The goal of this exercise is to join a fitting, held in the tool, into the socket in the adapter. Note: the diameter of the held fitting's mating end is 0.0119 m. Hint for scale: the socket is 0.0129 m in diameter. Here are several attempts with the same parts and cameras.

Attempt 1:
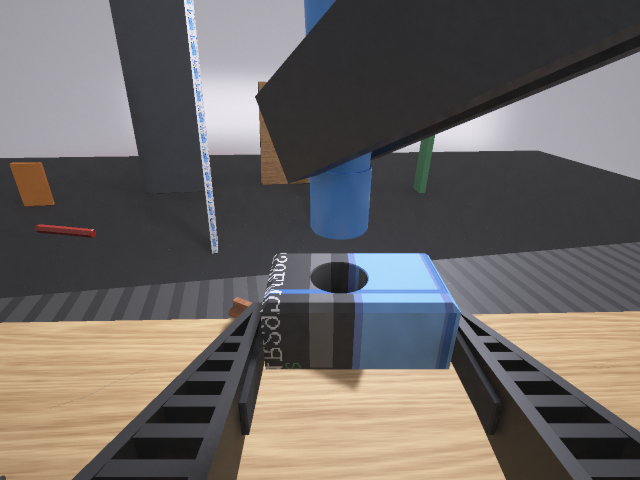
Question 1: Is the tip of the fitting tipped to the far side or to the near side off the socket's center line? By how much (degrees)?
0°
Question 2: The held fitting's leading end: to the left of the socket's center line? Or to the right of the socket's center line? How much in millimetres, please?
0 mm
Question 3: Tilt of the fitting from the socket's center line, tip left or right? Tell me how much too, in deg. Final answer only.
0°
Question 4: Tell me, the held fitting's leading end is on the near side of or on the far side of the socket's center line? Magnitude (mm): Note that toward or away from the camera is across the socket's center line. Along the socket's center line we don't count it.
0 mm
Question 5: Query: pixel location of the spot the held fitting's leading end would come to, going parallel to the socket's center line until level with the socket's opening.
[337, 277]
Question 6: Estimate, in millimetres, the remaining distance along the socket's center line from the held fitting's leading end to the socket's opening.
12 mm

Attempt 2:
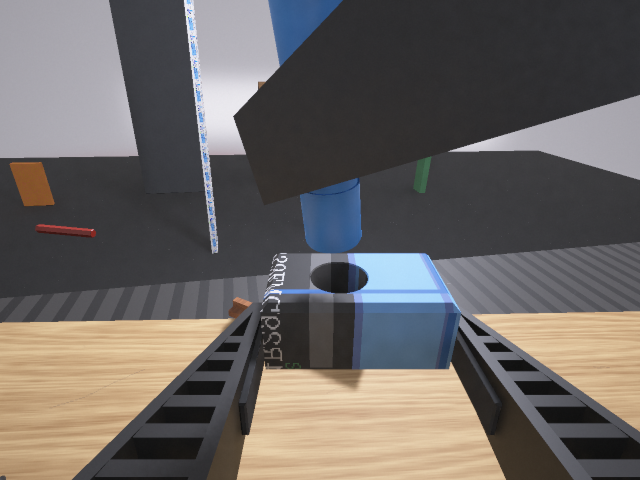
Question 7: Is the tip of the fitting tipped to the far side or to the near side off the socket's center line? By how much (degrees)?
7° to the far side
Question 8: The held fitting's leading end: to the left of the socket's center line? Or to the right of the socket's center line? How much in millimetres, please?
1 mm left
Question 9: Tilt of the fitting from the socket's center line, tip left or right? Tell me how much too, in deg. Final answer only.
5° right
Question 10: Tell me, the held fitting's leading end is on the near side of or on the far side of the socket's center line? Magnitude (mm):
0 mm
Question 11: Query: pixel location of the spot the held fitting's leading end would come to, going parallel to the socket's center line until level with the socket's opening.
[332, 275]
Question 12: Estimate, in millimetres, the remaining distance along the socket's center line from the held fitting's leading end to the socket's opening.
9 mm

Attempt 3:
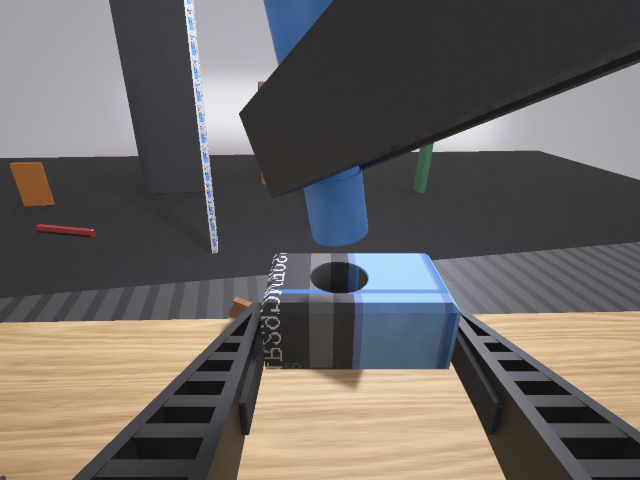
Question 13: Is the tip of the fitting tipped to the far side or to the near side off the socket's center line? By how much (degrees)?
1° to the near side
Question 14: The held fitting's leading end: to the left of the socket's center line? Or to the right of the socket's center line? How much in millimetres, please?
0 mm
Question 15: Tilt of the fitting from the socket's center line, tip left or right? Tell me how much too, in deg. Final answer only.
9° right
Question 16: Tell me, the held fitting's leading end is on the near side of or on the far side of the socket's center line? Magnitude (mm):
0 mm
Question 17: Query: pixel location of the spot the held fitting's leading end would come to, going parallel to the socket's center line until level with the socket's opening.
[339, 276]
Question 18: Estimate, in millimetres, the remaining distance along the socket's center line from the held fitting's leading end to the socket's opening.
10 mm

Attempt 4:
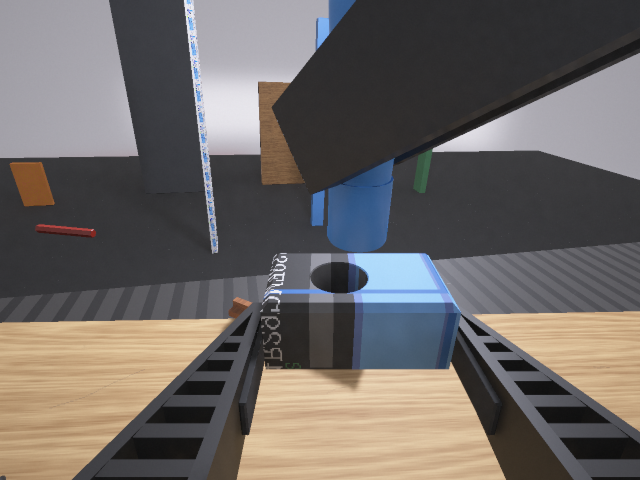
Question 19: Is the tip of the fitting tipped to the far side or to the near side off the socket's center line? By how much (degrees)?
3° to the far side
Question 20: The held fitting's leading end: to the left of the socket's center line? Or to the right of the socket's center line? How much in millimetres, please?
3 mm right
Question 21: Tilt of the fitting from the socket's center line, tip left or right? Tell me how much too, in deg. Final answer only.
1° left
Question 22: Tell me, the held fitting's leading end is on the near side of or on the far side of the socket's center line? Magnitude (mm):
3 mm to the near side
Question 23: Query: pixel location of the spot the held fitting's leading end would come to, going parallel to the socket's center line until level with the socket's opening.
[354, 283]
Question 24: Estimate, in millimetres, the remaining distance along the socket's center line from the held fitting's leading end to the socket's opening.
11 mm
